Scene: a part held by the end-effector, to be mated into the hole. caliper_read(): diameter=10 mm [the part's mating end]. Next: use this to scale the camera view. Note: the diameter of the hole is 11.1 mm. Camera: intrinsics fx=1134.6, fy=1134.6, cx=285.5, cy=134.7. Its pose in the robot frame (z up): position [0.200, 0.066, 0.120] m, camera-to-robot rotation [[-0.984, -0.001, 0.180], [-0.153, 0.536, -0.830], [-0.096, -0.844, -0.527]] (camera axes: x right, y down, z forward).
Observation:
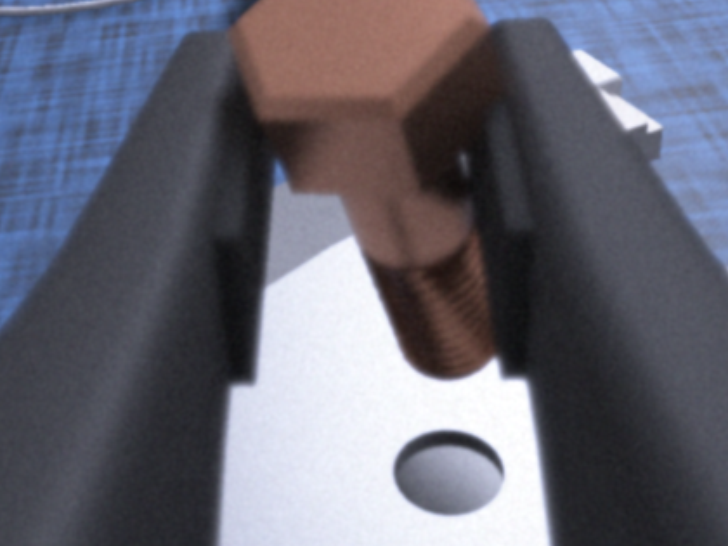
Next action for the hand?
Swing the part's rear end 8° right and 18° away from the camera, pivoting on its lower end. Move the part 0.0006 m left. Then slide it straight in.
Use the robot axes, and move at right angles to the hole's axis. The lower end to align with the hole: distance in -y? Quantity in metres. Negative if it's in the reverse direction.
-0.0004
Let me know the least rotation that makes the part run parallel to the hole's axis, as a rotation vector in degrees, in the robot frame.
[18, -8, 0]
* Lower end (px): (450, 335)
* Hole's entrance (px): (448, 470)
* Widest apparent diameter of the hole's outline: 113 px
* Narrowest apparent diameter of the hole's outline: 87 px
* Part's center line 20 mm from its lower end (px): (409, 206)
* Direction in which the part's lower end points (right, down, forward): [0.27, 0.63, 0.73]
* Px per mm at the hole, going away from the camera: 7.9
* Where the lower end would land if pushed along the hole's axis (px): (454, 467)
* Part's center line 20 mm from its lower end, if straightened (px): (446, 151)
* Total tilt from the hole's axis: 19°
